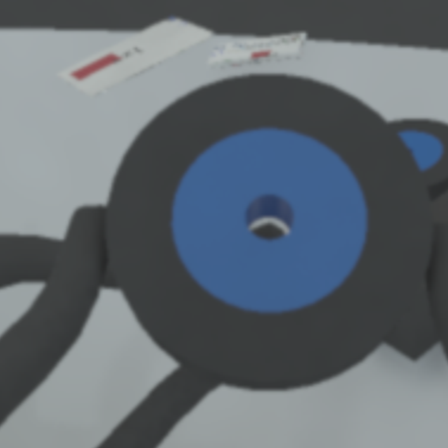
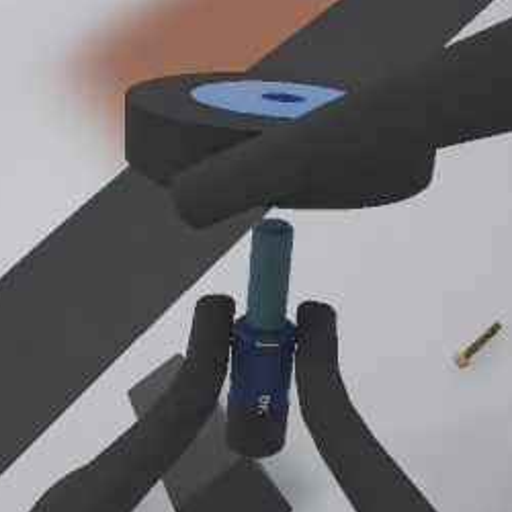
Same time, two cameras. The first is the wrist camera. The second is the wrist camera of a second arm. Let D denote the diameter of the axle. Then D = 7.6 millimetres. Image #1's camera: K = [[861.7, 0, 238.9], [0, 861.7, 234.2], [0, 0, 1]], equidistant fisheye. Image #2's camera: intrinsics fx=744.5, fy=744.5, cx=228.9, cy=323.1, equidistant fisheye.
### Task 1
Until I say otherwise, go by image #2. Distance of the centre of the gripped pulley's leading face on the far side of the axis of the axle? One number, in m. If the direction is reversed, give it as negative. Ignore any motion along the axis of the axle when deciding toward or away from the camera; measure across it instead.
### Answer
0.0000
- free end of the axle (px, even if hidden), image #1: (267, 260)
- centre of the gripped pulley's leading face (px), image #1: (268, 239)
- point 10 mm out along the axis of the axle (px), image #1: (268, 242)
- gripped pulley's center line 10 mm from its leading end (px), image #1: (269, 219)
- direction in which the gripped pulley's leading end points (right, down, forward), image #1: [0.01, 0.33, 0.94]
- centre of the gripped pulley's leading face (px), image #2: (278, 159)
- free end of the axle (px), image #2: (273, 223)
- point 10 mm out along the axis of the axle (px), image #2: (277, 169)
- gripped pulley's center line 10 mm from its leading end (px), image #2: (283, 103)
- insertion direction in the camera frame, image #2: [-0.05, 0.88, 0.47]
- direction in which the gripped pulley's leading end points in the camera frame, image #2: [-0.05, 0.88, 0.47]
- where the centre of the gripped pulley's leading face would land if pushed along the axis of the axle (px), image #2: (273, 223)
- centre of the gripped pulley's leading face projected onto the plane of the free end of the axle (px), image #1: (267, 260)
